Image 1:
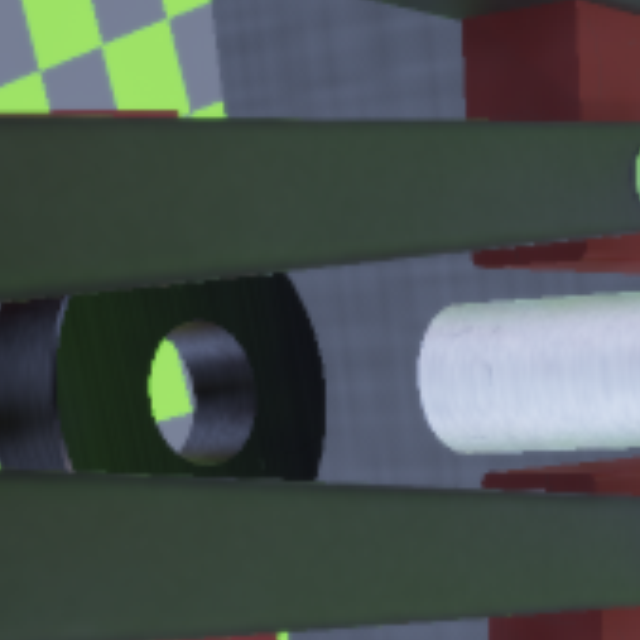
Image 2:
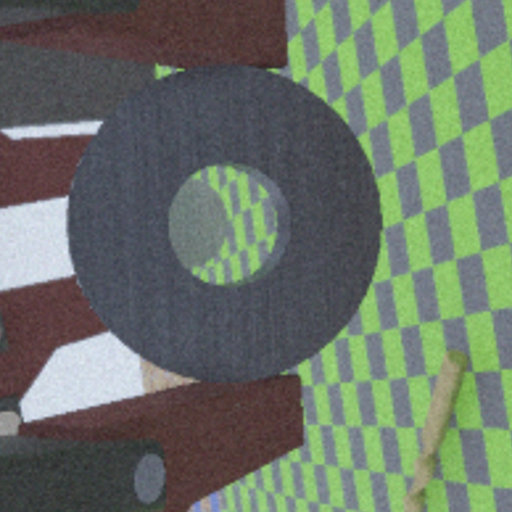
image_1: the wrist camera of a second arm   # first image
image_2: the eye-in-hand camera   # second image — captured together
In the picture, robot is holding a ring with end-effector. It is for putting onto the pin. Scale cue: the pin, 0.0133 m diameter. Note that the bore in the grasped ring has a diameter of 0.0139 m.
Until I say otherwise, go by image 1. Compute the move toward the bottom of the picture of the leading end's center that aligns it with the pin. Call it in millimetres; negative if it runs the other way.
0

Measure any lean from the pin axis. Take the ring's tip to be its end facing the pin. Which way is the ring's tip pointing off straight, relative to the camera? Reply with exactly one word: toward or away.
away

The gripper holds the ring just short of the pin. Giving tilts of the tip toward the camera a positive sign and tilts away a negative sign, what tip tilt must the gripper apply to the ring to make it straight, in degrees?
+2°

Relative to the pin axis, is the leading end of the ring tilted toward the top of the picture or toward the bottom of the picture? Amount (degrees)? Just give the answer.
1° up

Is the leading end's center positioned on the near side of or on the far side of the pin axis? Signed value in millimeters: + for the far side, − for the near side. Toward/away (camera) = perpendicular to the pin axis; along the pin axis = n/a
0
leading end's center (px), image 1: (205, 393)
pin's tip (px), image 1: (465, 378)
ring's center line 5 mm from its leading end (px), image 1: (163, 396)
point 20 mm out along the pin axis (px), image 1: (285, 388)
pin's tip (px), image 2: (182, 223)
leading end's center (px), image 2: (219, 225)
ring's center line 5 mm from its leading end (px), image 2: (226, 225)
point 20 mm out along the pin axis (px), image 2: (207, 224)
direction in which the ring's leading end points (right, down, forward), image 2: [-0.23, -0.06, 0.97]
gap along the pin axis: 29 mm
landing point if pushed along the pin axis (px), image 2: (180, 223)
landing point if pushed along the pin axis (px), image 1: (463, 379)

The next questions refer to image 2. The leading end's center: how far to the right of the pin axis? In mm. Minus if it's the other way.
0
